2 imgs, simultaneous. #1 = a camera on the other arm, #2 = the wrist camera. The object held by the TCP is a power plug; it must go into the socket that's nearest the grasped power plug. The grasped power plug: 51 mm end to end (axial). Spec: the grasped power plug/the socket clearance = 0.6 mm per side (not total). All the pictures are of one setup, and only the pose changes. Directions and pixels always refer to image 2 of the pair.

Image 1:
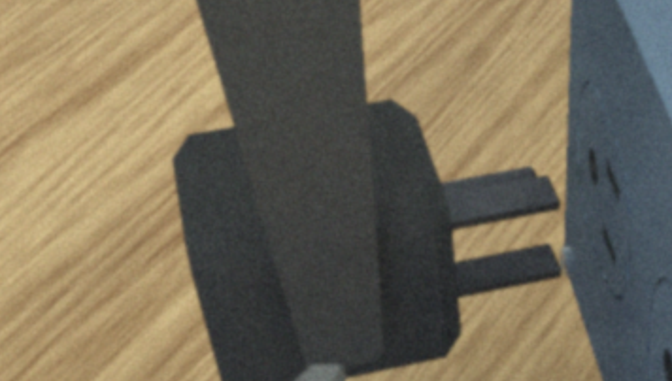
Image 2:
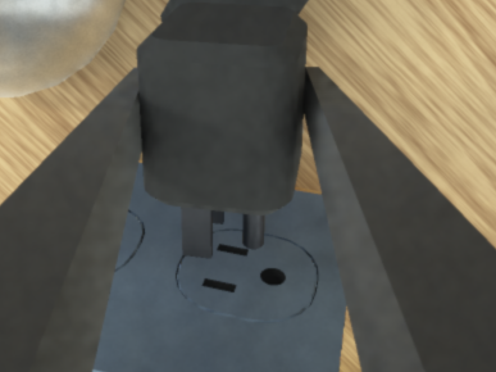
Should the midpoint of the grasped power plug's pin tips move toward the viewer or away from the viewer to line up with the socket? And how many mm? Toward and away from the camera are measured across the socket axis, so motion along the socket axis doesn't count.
2.1 mm away
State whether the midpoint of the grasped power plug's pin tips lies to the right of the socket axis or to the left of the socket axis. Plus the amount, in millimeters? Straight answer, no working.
5.1 mm left
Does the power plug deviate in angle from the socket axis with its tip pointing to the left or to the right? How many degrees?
3° right
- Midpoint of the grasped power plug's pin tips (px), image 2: [226, 241]

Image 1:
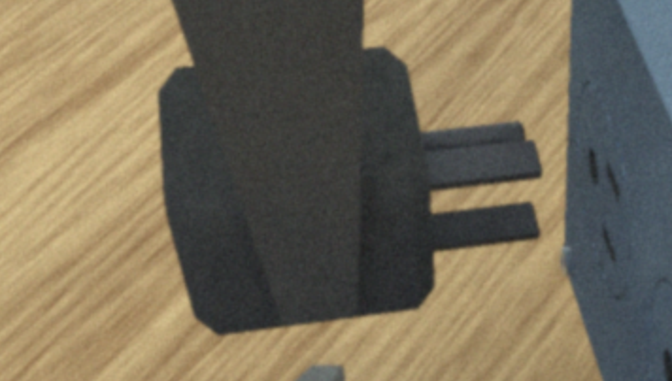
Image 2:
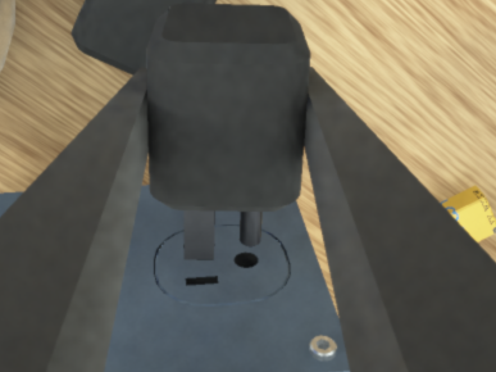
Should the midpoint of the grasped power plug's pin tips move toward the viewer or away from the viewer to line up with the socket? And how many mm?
7.3 mm away
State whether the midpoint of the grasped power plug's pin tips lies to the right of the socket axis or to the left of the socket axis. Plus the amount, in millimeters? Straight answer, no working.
0.4 mm right
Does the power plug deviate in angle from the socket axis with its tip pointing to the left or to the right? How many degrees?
1° left
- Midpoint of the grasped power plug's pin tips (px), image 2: [223, 241]

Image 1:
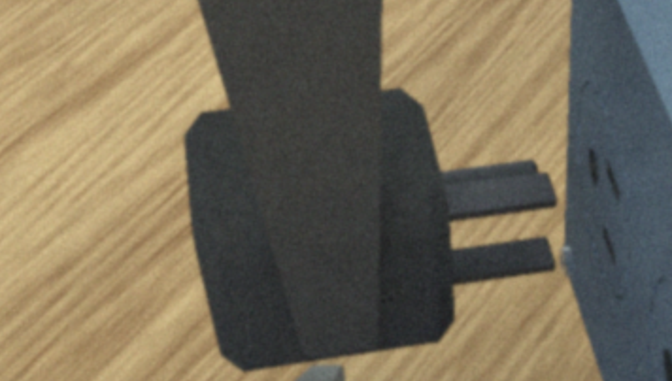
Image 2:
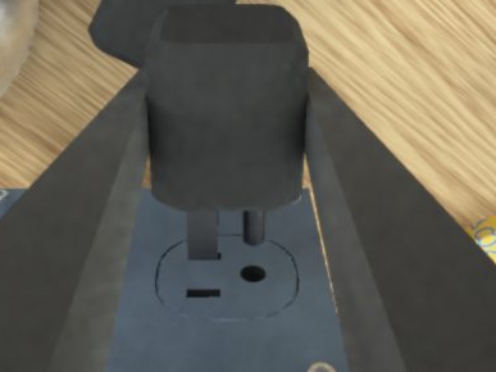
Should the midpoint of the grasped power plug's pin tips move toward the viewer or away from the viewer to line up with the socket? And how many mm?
0.0 mm
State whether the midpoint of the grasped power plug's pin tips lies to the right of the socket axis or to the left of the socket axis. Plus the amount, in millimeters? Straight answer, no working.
0.0 mm
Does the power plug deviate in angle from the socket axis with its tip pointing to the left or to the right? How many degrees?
0°
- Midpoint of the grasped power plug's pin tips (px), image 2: [226, 241]

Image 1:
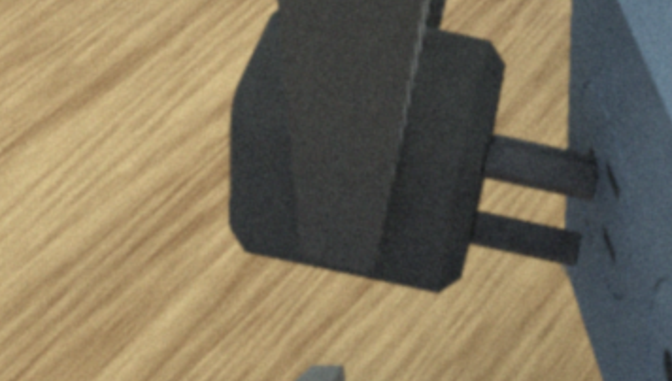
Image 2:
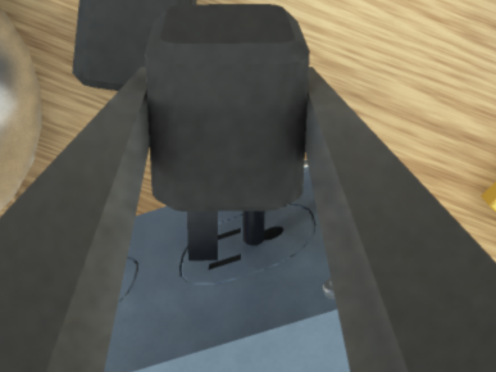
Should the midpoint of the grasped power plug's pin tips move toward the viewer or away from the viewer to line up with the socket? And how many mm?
2.1 mm away
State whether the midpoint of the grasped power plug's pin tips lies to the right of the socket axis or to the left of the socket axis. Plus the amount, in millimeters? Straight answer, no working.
4.1 mm left
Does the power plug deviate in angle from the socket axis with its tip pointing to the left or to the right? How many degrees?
18° left
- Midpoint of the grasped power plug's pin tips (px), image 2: [226, 241]
